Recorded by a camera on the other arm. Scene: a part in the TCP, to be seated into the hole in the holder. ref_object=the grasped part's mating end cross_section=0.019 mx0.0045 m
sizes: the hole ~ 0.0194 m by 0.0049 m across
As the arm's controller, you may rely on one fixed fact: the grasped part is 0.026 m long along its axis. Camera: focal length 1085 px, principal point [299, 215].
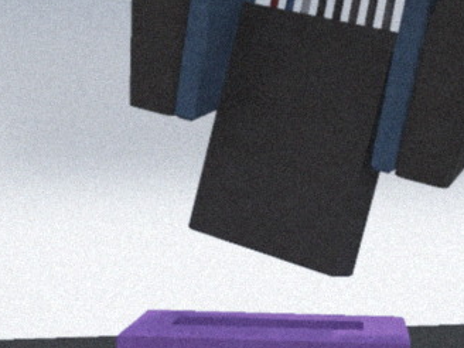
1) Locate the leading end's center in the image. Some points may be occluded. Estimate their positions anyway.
[267, 253]

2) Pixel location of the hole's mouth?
[268, 323]

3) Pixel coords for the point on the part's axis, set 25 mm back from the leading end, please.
[325, 27]

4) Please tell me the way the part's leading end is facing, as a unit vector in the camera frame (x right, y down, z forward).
[-0.25, 0.96, 0.09]

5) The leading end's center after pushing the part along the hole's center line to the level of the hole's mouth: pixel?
[266, 311]

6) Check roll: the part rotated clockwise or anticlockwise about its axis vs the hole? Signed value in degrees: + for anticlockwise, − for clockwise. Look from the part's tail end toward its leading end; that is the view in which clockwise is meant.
-27

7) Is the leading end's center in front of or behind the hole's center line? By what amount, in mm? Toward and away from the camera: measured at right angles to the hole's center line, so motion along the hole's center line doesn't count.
behind, 6.9 mm

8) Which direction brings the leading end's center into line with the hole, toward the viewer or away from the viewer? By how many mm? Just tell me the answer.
toward, 6.9 mm

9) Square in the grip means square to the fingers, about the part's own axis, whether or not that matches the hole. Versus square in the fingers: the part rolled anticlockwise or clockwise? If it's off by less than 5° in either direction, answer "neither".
clockwise

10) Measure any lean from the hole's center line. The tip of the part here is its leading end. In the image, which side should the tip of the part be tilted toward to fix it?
Right

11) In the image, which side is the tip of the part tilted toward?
Left

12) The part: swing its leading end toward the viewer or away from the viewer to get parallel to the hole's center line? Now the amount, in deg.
toward, 1°

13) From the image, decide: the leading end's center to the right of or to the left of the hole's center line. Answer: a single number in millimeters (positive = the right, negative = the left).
-0.2
